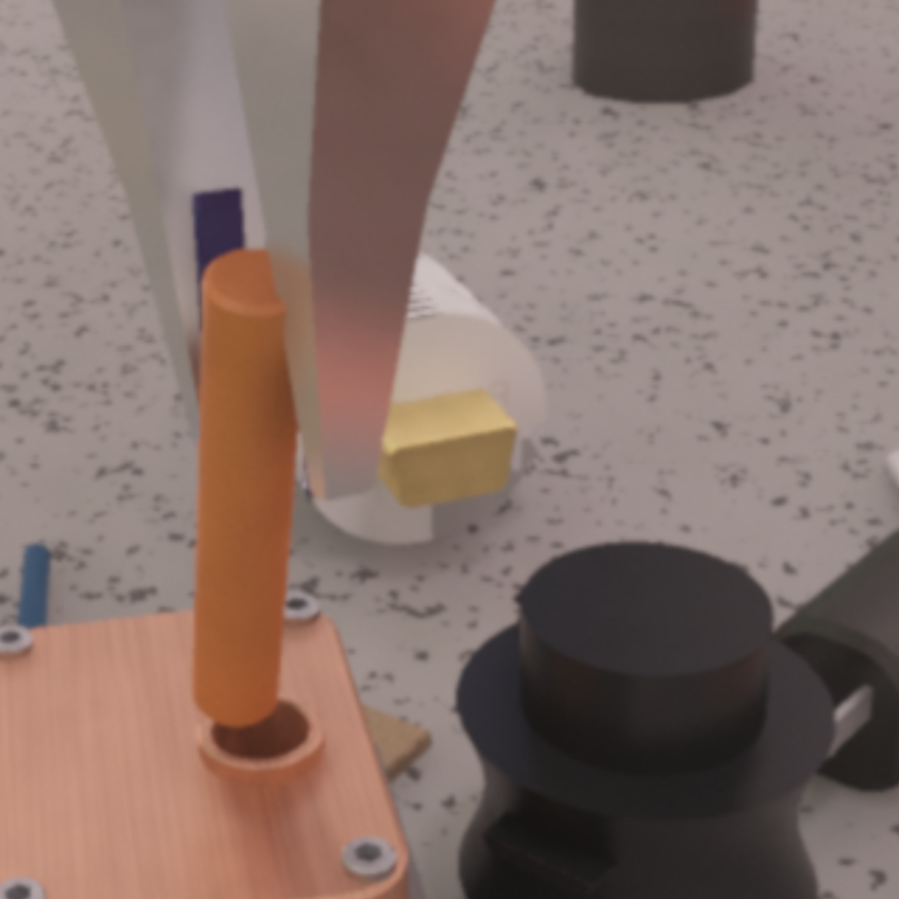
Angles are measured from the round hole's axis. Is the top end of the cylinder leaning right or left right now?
Right
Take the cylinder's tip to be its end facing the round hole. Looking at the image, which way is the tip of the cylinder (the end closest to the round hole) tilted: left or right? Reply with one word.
left
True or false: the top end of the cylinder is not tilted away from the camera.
True
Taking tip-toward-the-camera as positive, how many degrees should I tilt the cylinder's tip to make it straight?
16 degrees
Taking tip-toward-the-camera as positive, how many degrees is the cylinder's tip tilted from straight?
-16 degrees
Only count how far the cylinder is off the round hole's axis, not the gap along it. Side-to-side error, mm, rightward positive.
-3 mm
